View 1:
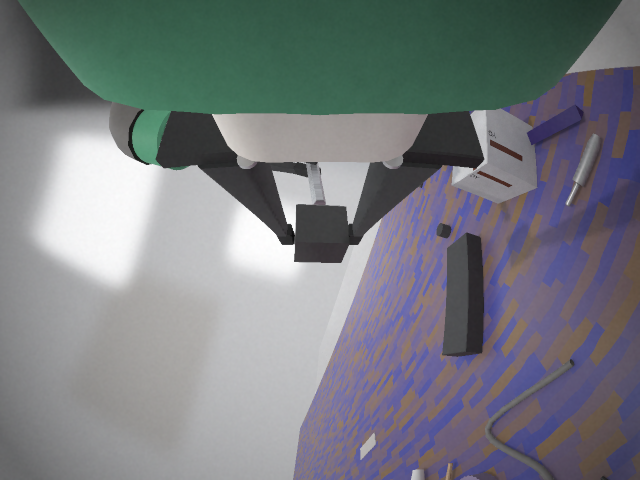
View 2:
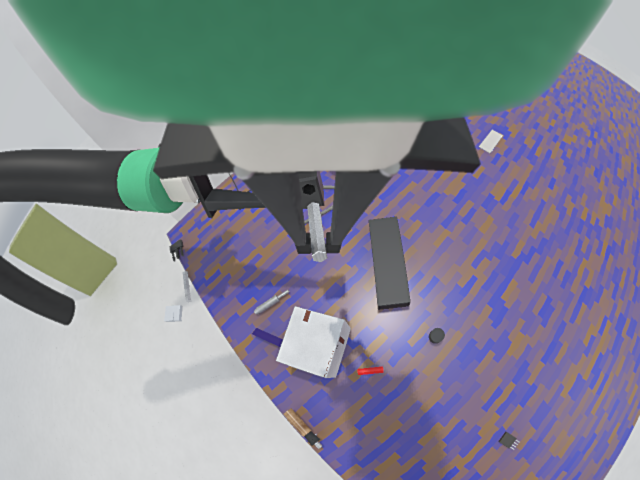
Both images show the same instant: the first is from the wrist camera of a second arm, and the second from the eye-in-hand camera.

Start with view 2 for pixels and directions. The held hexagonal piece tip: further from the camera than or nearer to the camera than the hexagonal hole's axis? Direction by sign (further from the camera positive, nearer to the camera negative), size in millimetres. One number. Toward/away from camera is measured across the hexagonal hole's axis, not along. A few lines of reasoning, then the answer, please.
View 2: leading end at [313, 207], hexagonal hole at [308, 189]
View 1: leading end at [319, 204], hexagonal hole at [310, 219]
Let g be the gap along the axis, d the offset away from view 2's camera, and s the offset to the right in view 2
s ≈ 3.8 mm
In view 2 it looks 13.4 mm out along the axis: 0.61 g + 0.79 d - 0.01 s = 13.4
In view 1 it looks 10.4 mm out along the axis: 0.84 g + 0.07 d - 0.55 s = 10.4
Solving: g = 14.4 mm, d = 5.9 mm
Answer: +5.9
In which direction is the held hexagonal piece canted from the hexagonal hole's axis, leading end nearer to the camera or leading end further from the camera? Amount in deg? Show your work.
If it were straight, the held hexagonal piece would be seen about 41° from end-on
It's seen about 35° from end-on
Its rear end leans 41 - 35 = 6° nearer to the camera, so its leading end points further from the camera
Answer: 6° further
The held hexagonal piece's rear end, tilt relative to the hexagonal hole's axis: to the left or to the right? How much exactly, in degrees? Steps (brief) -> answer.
Leading end at [313, 207]
50 mm back along its center line: [319, 253]
If it were straight, that would be at [314, 259]
The difference has a component of 5.1 px to the right
At about 1.61 px/mm, that's 5.1 / 1.61 = 3.2 mm
Its rear end leans asin(3.2 / 50) = 4° that way, so its leading end points to the left
Answer: 4° right
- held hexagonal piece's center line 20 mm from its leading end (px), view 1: [315, 184]
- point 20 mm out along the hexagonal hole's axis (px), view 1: [310, 195]
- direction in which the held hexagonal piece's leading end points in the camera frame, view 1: [0.13, 0.83, -0.55]
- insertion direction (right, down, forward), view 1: [0.03, 0.87, -0.48]
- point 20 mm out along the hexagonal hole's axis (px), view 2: [308, 206]
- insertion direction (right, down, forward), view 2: [-0.02, -0.74, 0.67]
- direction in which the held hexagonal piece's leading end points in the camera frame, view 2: [-0.09, -0.66, 0.74]
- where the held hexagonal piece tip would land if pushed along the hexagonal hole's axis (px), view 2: [313, 195]
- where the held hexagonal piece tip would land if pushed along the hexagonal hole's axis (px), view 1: [319, 221]
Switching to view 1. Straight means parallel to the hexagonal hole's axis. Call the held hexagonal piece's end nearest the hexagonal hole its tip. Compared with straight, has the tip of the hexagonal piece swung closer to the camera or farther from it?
closer
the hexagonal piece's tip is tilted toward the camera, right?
yes
